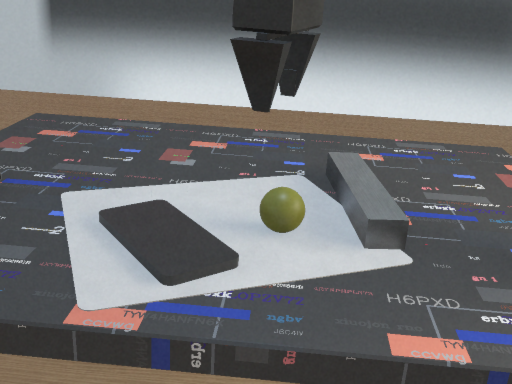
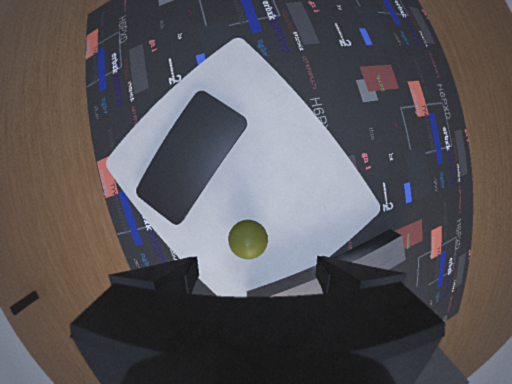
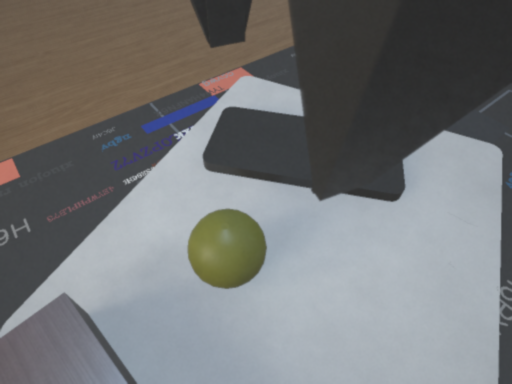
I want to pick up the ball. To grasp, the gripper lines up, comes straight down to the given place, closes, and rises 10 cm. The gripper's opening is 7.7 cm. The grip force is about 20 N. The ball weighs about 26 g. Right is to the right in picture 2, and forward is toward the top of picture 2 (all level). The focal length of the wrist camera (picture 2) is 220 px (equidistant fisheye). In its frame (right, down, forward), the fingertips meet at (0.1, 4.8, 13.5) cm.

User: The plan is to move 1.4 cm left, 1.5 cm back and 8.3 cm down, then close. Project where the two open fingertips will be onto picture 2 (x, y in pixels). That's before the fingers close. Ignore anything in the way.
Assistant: (206, 242) and (281, 243)

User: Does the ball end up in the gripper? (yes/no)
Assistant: no

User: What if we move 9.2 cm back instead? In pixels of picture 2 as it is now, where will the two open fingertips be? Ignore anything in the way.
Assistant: (211, 356) and (302, 356)

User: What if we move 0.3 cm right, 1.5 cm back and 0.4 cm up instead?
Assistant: (203, 288) and (319, 287)

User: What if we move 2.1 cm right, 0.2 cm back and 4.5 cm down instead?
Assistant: (236, 244) and (326, 242)

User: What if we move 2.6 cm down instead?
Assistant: (206, 251) and (307, 250)

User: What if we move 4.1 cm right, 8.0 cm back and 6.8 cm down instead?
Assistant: (259, 304) and (329, 299)

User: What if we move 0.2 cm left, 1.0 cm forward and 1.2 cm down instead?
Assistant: (199, 245) and (310, 245)

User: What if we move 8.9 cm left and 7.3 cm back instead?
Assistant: (116, 324) and (194, 340)

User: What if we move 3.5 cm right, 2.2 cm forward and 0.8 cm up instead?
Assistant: (250, 240) and (372, 235)
